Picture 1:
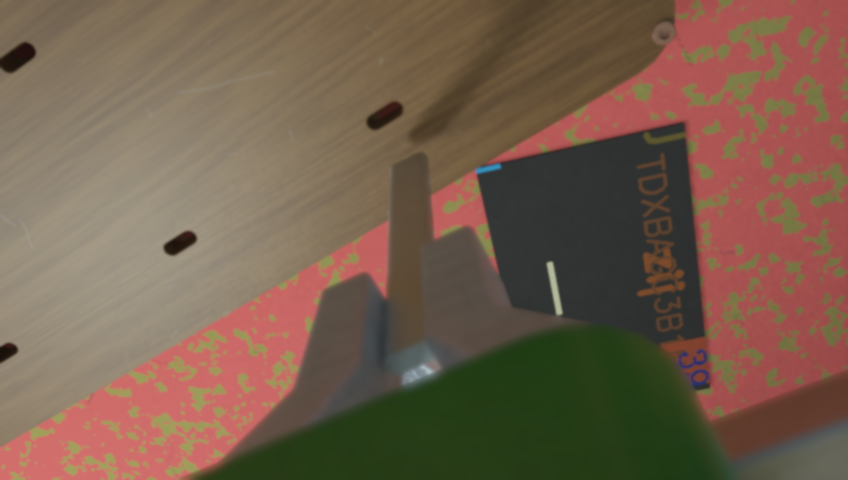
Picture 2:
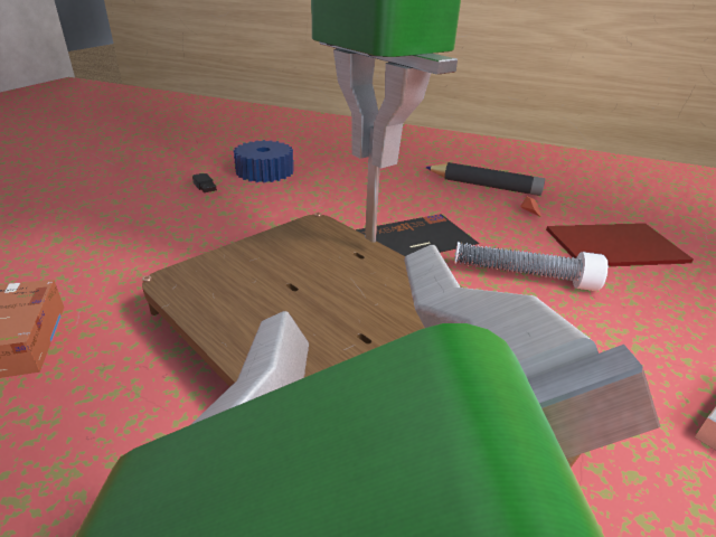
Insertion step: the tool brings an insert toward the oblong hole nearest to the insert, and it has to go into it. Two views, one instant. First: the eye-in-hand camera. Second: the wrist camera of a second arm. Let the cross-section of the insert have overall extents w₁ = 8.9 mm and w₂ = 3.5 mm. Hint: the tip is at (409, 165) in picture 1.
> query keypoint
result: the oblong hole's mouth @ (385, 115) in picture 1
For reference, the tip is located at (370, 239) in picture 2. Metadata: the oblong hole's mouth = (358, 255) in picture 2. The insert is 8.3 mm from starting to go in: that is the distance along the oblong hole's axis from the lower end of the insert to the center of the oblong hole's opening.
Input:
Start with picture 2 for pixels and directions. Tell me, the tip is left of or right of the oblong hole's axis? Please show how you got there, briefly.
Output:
Tip at (370, 239), oblong hole at (358, 255)
Gap along the axis ≈ 8.3 mm
Pushed straight in, it lands at (369, 250)
Its miss has a component of 10.6 px right
Scale that way ≈ 1.54 px/mm
Offset = 10.6 / 1.54 = 6.9 mm
Answer: Right
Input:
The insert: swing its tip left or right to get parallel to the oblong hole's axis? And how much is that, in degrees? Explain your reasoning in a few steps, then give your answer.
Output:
Tip at (370, 239)
30 mm back along its center line: (372, 196)
If it were straight, that would be at (372, 196)
The difference has a component of 0.5 px left
At about 1.64 px/mm, that's 0.5 / 1.64 = 0.3 mm
Its back end leans asin(0.3 / 30) = 1° that way, so its tip points right
Answer: 1° left
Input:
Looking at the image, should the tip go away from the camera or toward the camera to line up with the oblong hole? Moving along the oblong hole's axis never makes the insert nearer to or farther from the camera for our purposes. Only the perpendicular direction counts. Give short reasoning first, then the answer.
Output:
Picture 2: tip at (370, 239), oblong hole at (358, 255)
Picture 1: tip at (409, 165), oblong hole at (385, 115)
Let g be the gap along the axis, d the offset away from picture 2's camera, and s the offset to the right in picture 2
s ≈ 6.8 mm
In picture 2 it looks 10.8 mm out along the axis: 0.85 g + 0.52 d - 0.01 s = 10.8
In picture 1 it looks 6.2 mm across the axis (right is positive): 0.99 d - 0.13 s = 6.2
Solving: g = 8.4 mm, d = 7.2 mm
Answer: Toward
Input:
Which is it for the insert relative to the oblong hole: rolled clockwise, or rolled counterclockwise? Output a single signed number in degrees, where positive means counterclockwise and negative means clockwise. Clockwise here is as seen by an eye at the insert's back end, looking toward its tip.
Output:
-6
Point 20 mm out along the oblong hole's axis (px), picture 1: (382, 148)
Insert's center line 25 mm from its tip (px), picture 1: (410, 214)
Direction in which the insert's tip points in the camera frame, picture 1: [-0.02, -0.45, 0.90]
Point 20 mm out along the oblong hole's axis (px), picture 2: (360, 228)
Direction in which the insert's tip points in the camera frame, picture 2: [-0.03, 0.84, 0.54]
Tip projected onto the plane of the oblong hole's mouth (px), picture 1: (409, 151)
